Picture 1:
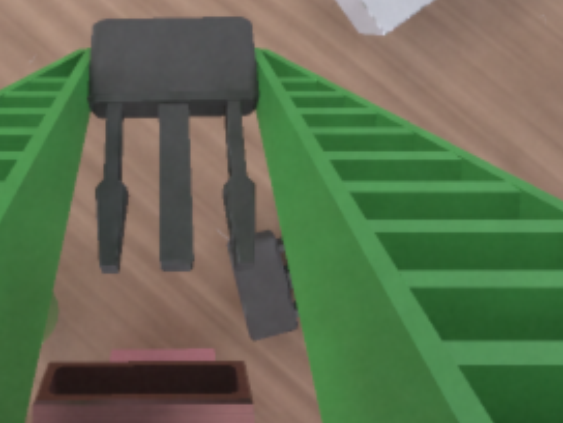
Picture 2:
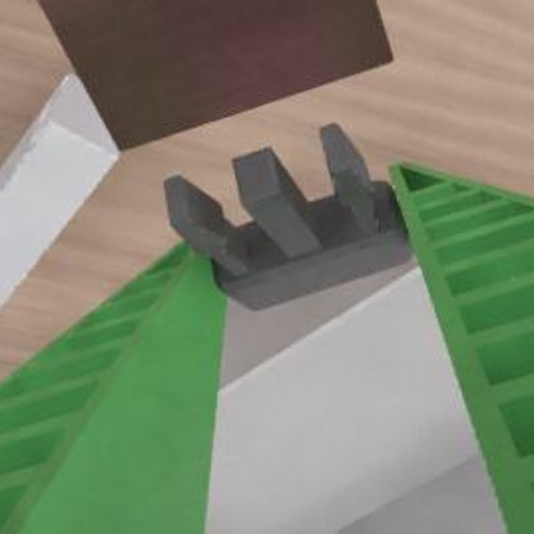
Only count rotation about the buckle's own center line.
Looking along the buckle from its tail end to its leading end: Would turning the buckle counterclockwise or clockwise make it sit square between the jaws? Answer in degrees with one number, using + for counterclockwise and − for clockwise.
0.5
